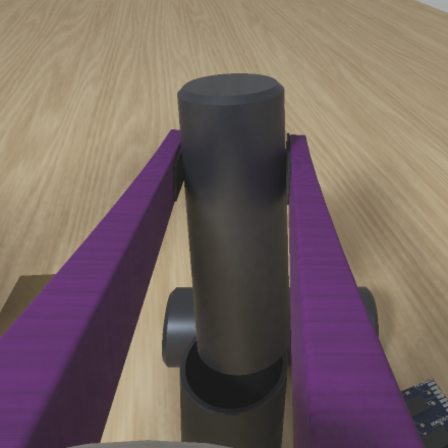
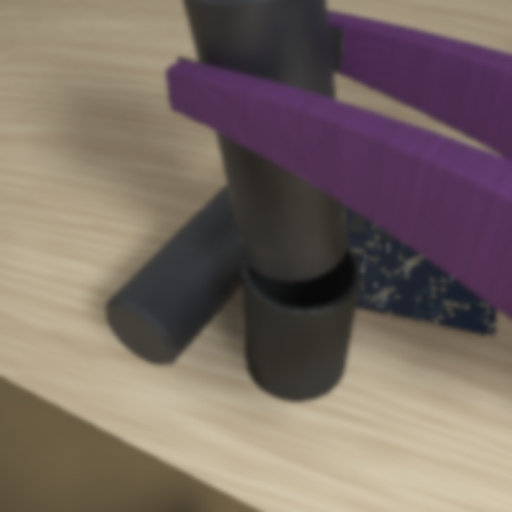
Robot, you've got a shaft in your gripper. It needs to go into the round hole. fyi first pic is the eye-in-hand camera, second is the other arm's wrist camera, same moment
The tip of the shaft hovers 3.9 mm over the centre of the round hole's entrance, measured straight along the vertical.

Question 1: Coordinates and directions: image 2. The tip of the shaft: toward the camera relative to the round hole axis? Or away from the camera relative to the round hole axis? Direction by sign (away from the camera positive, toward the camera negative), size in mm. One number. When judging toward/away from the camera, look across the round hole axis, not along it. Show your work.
Image 2: leading end at (295, 246), round hole at (302, 267)
Image 1: leading end at (244, 341), round hole at (234, 361)
Let g be the gap along the axis, d the offset away from image 2's camera, and s the offset to the right in image 2
s ≈ -2.3 mm
In image 2 it looks 6.0 mm out along the axis: 0.69 g + 0.73 d + 0.01 s = 6.0
In image 1 it looks 3.1 mm across the axis (right is positive): 0.89 d + 0.45 s = 3.1
Solving: g = 3.8 mm, d = 4.6 mm
Answer: 4.6
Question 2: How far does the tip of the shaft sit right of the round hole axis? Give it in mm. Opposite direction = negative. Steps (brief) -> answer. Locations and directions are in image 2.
Leading end at (295, 246), round hole at (302, 267)
Gap along the axis ≈ 3.9 mm
Pushed straight in, it lands at (295, 255)
Its miss has a component of 7.7 px left
Scale that way ≈ 3.33 px/mm
Offset = 7.7 / 3.33 = 2.3 mm
Answer: -2.3
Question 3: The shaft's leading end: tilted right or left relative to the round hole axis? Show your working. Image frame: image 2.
Leading end at (295, 246)
50 mm back along its center line: (274, 110)
If it were straight, that would be at (302, 109)
The difference has a component of 27.4 px left
At about 4.04 px/mm, that's 27.4 / 4.04 = 6.8 mm
Its back end leans asin(6.8 / 50) = 8° that way, so its leading end points right
Answer: Right
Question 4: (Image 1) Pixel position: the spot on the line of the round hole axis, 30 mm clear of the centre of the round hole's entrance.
(236, 290)
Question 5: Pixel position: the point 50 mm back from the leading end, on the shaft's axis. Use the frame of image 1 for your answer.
(237, 208)
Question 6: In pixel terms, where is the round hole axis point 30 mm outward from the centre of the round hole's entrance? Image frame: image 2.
(307, 191)
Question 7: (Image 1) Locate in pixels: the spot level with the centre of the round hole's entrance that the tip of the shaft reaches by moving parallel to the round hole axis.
(244, 350)
